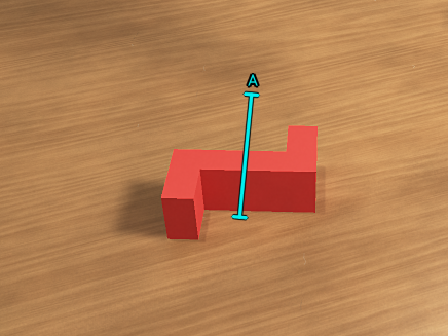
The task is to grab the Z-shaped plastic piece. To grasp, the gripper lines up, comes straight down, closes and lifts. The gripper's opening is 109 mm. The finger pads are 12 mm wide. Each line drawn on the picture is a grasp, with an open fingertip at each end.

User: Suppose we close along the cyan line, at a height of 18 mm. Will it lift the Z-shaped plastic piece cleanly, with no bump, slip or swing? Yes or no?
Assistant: Yes
